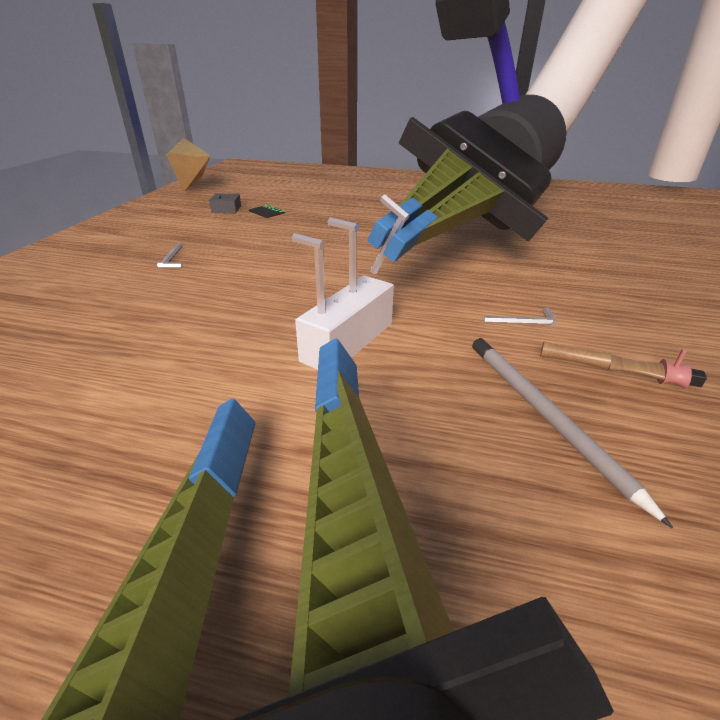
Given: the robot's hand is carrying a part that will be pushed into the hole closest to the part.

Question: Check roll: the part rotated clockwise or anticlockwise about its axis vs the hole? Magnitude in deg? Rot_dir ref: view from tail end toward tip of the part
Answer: Hard to tell from this view: somewhere between 25.0° clockwise and 34.0° anticlockwise. I'd look again from closer, or from another side.

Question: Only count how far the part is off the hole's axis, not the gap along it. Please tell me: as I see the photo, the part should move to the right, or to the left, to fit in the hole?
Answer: To the left

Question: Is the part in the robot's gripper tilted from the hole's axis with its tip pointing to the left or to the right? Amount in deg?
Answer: 20.3° left

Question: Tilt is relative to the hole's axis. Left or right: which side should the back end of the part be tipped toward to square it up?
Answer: Left

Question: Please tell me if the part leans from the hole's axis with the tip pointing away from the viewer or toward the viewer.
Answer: away

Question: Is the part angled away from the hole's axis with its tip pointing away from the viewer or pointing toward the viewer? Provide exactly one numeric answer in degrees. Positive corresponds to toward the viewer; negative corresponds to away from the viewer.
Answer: -18.8

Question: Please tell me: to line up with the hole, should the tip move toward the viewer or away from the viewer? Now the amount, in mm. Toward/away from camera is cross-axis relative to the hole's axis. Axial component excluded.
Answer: 5 mm toward
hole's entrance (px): (366, 281)
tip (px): (373, 271)
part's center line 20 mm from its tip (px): (386, 247)
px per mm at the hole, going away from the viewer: 0.7
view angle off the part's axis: 50.2°
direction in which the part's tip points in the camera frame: [-0.34, 0.55, 0.76]
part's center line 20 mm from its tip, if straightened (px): (374, 239)
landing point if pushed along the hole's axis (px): (373, 278)
